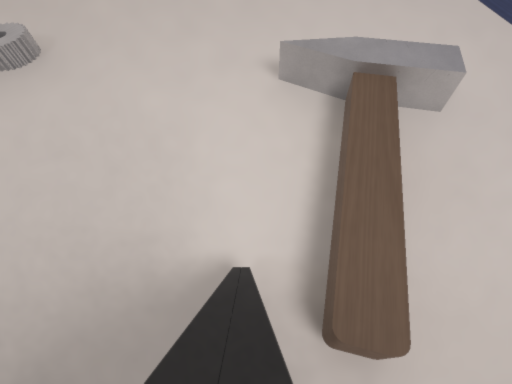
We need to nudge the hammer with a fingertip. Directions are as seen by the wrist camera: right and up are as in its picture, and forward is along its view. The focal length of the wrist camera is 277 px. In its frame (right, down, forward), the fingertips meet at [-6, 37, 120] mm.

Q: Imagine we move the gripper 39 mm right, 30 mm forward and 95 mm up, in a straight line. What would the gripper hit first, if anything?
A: Nothing

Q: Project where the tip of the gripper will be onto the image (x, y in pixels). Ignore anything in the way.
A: [317, 84]
